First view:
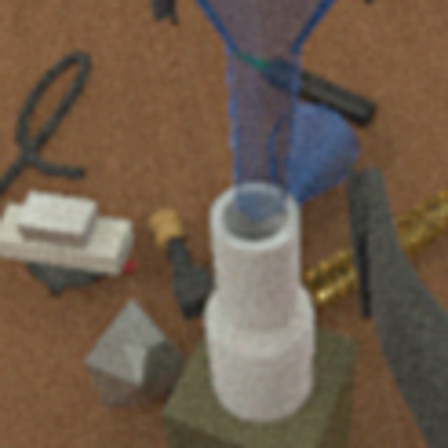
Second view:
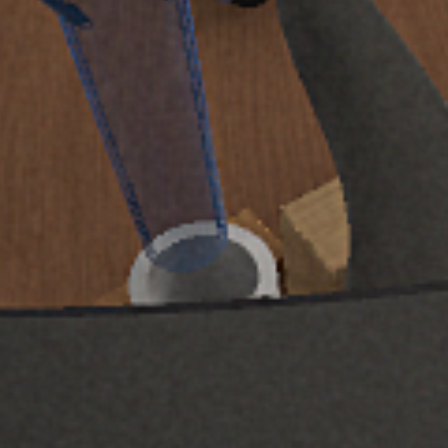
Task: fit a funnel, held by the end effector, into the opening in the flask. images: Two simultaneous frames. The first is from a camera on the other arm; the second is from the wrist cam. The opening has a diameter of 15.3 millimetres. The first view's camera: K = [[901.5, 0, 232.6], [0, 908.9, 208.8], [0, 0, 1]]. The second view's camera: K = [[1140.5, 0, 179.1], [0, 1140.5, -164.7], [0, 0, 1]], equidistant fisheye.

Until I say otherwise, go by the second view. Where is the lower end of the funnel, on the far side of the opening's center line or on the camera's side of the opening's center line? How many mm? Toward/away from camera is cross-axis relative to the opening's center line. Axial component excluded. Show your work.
The second view: tip at [185, 237], opening at [202, 279]
The first view: tip at [260, 200], opening at [254, 216]
Let g be the gap along the axis, d the offset away from the second view's camera, and s the offset to the right in the second view
s ≈ -1.1 mm
In the second view it looks 5.8 mm out along the axis: 0.58 g + 0.81 d = 5.8
In the first view it looks 3.4 mm out along the axis: 0.65 g - 0.74 d - 0.19 s = 3.4
Solving: g = 7.2 mm, d = 2.0 mm
=> Far side, 2.0 mm
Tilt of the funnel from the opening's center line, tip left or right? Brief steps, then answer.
Tip at [185, 237]
30 mm back along its center line: [143, 80]
If it were straight, that would be at [153, 79]
The difference has a component of 10.7 px left
At about 8.8 px/mm, that's 10.7 / 8.8 = 1.2 mm
Its upper end leans asin(1.2 / 30) = 2° that way, so its tip points right
=> Right
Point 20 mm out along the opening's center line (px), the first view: [251, 154]
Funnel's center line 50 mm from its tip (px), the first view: [264, 13]
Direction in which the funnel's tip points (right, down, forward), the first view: [0.01, 0.66, 0.75]
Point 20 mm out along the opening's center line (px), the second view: [184, 186]
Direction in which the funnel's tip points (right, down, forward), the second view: [0.16, 0.83, 0.53]
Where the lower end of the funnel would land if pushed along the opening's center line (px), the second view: [192, 268]
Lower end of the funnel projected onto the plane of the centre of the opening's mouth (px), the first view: [261, 221]
